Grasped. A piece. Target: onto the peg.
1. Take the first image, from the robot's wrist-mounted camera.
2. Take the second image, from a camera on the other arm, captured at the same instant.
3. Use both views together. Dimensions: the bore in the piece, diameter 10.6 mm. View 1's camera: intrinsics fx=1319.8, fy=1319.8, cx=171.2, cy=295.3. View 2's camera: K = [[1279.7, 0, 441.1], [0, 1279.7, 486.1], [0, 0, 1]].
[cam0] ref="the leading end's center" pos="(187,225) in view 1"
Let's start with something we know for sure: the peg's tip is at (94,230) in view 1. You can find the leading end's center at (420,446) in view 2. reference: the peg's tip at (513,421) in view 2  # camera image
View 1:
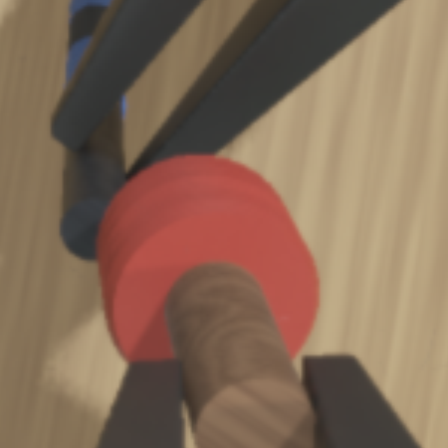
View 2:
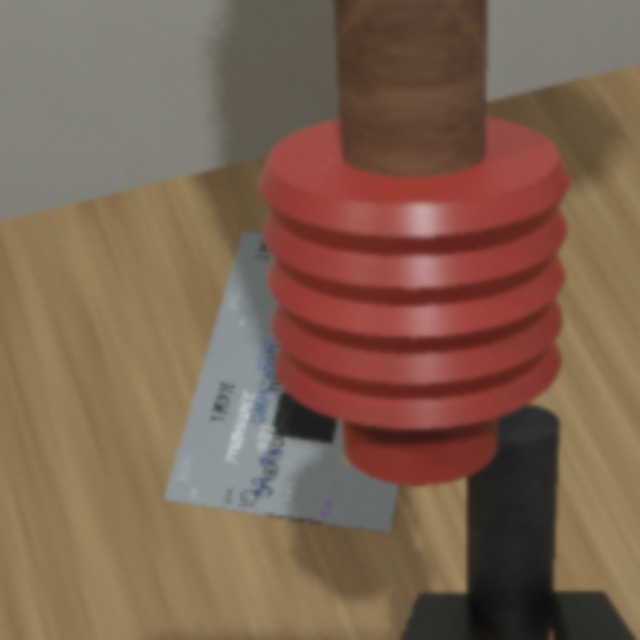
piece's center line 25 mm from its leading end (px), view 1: (210,294)
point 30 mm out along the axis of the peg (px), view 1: (93,330)
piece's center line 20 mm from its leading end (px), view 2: (416,255)
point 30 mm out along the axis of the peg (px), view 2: (519,133)
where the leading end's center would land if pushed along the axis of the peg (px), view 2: (420,462)
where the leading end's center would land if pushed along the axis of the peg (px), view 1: (187,220)

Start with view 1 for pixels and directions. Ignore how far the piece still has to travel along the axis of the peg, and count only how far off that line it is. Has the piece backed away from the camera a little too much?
No

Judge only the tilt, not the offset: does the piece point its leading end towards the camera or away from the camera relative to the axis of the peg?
away

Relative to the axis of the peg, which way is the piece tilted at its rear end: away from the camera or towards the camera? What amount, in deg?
4° towards

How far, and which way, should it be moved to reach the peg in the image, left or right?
13.4 mm left

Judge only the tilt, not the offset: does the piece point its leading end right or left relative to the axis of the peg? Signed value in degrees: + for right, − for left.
-3

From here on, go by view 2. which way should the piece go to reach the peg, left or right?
right

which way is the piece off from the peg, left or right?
left
